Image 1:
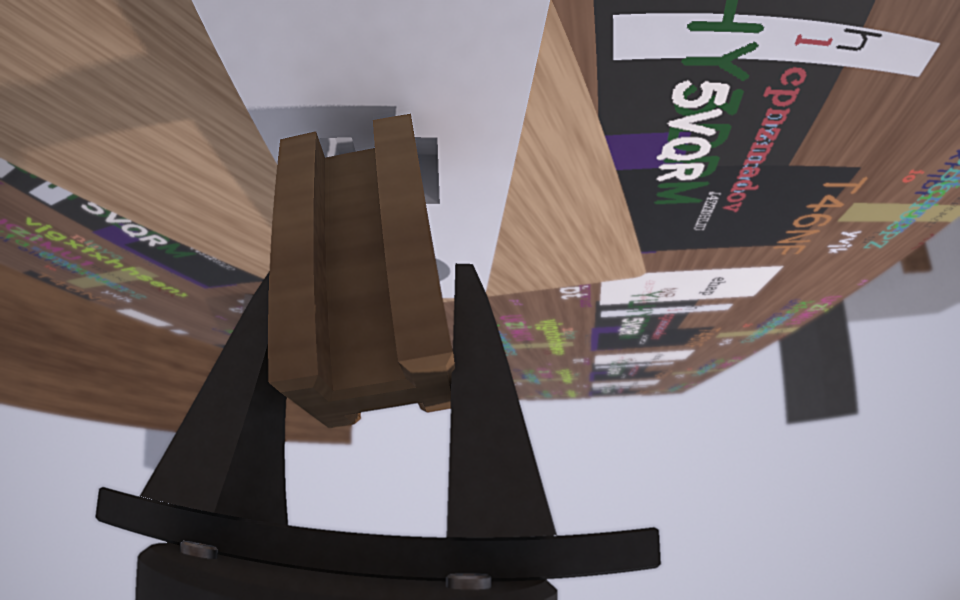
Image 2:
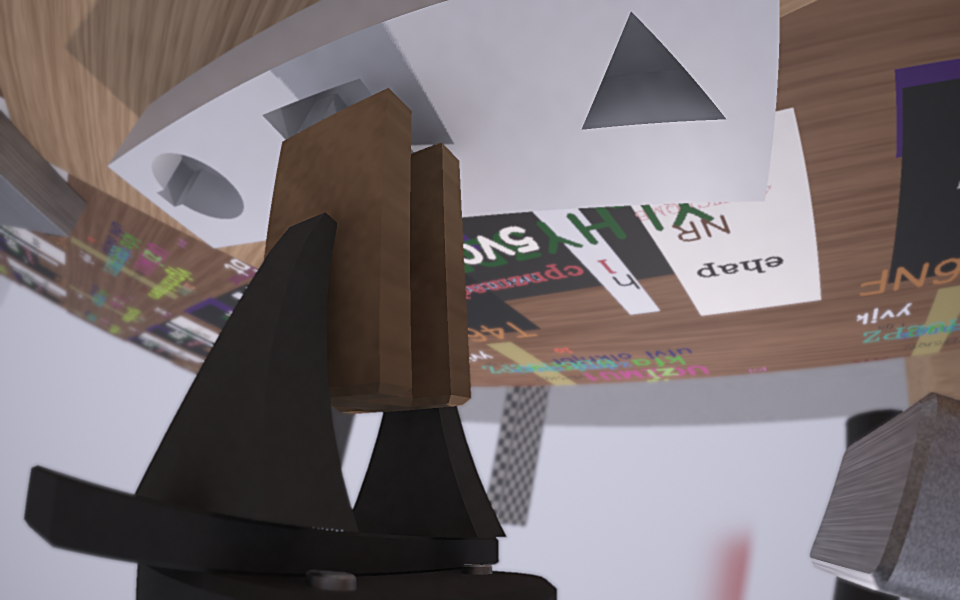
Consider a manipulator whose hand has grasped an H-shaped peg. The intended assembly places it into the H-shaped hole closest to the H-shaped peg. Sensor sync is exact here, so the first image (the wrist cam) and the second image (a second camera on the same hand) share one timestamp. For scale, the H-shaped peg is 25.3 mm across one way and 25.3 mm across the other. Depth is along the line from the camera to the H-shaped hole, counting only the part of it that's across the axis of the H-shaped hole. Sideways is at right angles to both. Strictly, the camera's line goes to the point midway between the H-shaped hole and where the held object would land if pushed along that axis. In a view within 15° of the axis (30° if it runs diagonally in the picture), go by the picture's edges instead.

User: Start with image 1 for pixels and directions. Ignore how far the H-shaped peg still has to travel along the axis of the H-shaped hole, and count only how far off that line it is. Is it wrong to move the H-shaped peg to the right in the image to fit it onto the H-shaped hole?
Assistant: No
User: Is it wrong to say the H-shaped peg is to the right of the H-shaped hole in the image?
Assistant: Yes
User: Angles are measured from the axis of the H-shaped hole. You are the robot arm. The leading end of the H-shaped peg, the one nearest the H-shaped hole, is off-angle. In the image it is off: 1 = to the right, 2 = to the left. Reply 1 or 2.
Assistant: 2
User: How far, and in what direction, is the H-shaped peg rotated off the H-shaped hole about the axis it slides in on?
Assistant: 2 degrees counterclockwise
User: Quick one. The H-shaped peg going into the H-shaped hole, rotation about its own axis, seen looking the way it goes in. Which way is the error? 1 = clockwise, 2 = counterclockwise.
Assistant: 2
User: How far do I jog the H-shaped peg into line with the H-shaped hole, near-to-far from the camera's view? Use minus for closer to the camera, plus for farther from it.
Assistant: +11.0 mm
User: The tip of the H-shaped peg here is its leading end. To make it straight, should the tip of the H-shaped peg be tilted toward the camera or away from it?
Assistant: The tip should be tilted 13° toward the camera.
